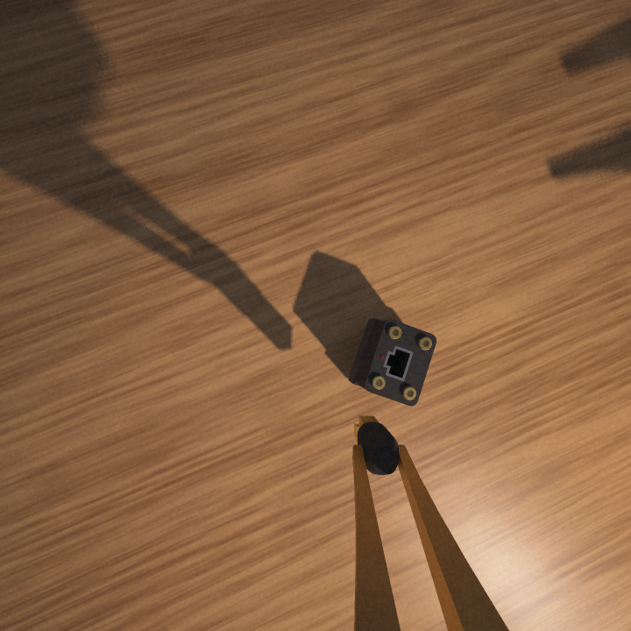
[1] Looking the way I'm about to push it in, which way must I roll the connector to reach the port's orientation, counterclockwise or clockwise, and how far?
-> Clockwise, 19°.
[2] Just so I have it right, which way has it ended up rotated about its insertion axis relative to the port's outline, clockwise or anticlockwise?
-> Anticlockwise
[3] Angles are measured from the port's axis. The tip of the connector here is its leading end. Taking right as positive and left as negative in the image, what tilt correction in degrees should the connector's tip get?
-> -5°
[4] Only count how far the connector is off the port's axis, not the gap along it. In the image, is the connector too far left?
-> Yes
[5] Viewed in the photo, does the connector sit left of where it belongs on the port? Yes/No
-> Yes
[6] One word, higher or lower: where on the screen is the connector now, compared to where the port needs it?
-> lower
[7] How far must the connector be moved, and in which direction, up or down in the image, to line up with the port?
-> 28.5 mm up
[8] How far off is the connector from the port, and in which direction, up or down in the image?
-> 28.5 mm down
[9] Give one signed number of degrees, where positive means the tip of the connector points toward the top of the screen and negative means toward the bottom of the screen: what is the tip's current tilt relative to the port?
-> -2
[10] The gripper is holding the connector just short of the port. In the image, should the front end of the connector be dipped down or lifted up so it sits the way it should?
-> up
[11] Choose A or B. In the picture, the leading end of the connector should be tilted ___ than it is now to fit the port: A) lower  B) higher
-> B
